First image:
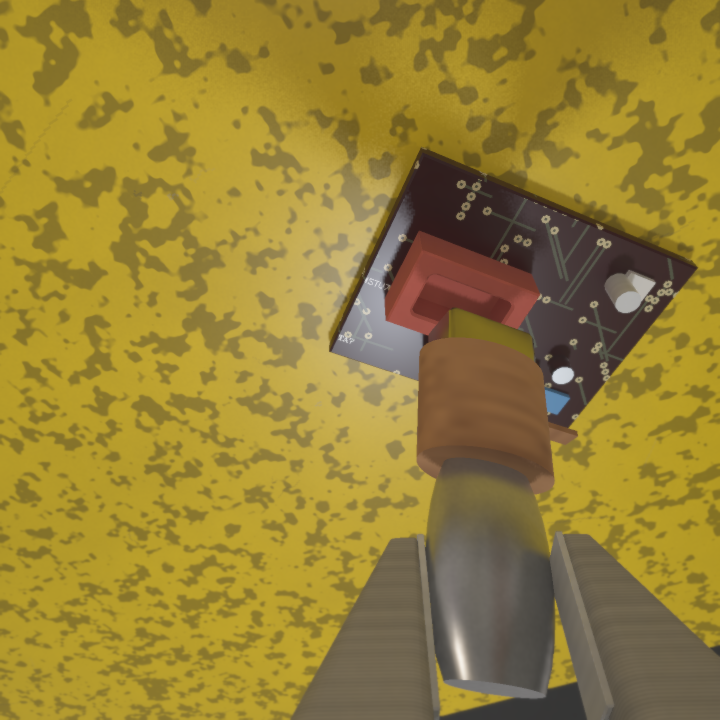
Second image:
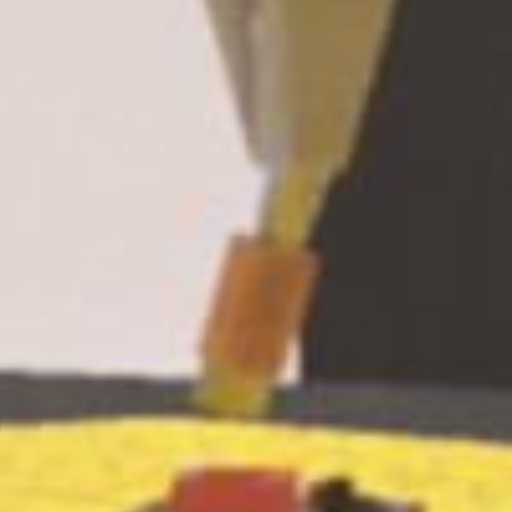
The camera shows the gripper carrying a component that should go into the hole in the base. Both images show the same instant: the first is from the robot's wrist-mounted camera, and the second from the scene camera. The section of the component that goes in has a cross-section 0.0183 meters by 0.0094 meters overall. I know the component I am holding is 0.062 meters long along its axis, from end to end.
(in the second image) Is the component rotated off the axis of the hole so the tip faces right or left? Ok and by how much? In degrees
Left, 17.6 deg
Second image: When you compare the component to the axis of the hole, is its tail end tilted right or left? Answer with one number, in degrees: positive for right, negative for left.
17.6
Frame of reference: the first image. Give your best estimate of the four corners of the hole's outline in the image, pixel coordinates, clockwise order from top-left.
(431, 274), (514, 304), (490, 341), (410, 313)
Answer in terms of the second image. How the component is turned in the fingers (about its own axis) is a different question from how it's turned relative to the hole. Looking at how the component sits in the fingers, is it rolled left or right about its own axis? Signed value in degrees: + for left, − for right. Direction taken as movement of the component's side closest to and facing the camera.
25.0
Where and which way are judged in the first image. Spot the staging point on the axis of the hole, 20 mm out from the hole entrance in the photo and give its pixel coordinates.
(476, 367)
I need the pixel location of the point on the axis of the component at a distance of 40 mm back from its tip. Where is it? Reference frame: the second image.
(293, 186)
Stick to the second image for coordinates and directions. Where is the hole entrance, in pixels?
(235, 472)
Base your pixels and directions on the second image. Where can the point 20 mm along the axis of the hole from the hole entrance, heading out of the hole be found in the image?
(233, 356)
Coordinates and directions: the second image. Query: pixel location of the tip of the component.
(225, 409)
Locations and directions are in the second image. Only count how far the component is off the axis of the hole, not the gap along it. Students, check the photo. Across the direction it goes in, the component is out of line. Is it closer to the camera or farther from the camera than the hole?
Farther
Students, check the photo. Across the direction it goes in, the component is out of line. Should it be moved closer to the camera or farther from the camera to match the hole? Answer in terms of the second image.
Closer
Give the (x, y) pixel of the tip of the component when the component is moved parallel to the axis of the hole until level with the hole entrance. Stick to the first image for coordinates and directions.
(472, 304)
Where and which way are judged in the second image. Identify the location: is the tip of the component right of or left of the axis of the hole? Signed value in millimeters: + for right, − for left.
-1.5
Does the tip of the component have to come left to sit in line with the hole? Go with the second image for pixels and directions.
No
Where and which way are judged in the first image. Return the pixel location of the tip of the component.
(480, 333)
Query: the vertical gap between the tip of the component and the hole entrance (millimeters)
10.7 mm
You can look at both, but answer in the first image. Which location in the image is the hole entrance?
(462, 308)
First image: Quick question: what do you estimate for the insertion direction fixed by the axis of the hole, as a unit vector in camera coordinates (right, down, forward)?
[0.00, -0.60, 0.80]
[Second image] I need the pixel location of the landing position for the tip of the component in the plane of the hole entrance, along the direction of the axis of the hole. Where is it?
(227, 471)
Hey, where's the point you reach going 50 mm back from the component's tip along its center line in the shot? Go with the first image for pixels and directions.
(491, 597)
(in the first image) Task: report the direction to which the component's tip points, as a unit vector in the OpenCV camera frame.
[0.08, -0.81, 0.59]
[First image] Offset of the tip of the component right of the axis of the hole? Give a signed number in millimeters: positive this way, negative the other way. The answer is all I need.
2.3
